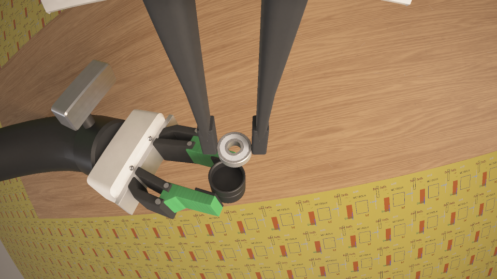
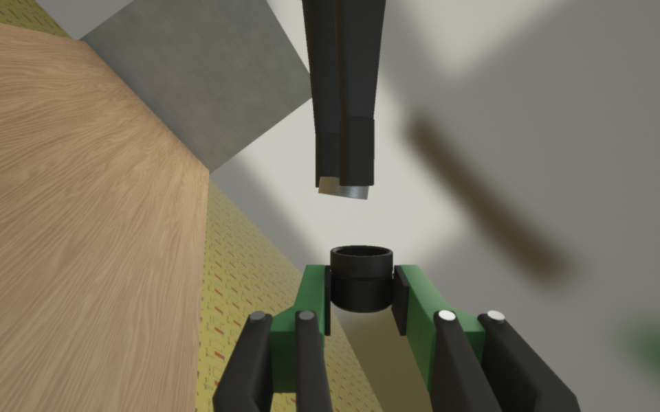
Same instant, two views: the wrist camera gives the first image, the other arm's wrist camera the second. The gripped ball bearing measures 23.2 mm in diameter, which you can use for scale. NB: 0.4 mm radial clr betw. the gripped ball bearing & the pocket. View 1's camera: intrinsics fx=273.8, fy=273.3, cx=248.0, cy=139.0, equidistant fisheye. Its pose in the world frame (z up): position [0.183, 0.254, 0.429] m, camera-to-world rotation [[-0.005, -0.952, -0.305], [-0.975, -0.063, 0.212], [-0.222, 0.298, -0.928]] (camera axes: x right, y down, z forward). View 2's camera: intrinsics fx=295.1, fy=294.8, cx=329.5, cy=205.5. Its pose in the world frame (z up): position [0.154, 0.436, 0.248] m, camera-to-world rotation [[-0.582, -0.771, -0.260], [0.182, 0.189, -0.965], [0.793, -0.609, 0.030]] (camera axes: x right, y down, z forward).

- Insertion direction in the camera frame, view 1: [-0.01, 0.55, 0.83]
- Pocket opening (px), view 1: [226, 175]
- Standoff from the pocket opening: 25 mm

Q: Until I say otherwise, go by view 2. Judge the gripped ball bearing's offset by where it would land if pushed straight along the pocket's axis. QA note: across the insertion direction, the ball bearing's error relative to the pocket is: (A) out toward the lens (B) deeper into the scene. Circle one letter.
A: B
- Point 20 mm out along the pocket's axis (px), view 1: [224, 162]
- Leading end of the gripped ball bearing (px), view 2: [342, 196]
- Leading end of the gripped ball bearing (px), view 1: [234, 151]

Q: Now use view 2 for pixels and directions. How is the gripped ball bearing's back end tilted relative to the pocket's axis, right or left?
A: Right

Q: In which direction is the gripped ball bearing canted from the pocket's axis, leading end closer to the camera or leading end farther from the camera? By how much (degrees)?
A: Closer, 2°

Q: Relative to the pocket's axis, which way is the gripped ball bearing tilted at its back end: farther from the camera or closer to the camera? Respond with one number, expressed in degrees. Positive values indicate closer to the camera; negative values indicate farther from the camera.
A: -2
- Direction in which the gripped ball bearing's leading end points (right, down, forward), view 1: [0.02, 0.44, 0.90]
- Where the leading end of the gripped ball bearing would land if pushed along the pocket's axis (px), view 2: [342, 248]
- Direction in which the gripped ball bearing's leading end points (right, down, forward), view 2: [-0.14, 0.99, 0.02]
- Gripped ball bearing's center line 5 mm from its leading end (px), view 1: [234, 148]
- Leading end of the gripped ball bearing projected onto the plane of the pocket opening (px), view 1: [235, 168]

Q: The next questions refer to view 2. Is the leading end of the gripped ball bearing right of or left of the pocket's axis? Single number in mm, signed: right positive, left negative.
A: -9
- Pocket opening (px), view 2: [361, 250]
